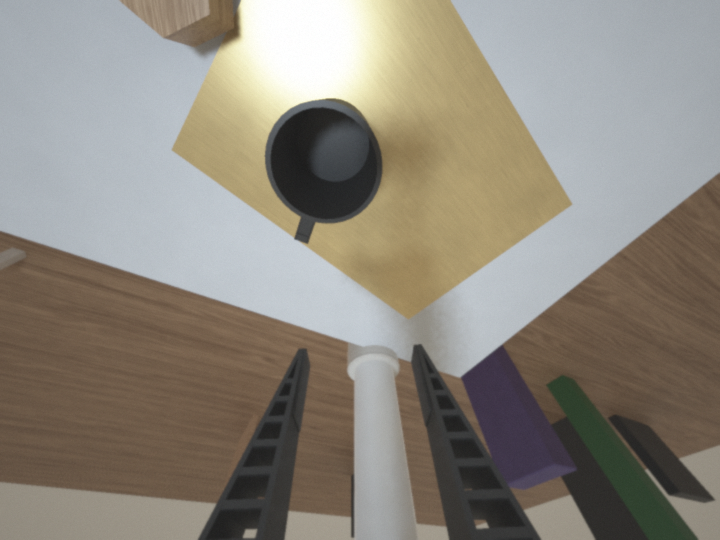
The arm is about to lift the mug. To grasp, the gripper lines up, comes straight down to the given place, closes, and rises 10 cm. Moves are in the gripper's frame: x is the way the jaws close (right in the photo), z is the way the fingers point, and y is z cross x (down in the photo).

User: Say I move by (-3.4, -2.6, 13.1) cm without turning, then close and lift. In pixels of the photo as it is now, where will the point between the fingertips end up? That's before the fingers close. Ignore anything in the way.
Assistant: (318, 218)

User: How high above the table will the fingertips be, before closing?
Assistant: 5.5 cm

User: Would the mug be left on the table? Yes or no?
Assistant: No

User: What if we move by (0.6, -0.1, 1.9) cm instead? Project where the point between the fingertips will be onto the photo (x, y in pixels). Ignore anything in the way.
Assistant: (370, 327)

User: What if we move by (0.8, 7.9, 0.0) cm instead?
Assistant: (373, 422)

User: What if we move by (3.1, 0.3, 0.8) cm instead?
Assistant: (413, 345)
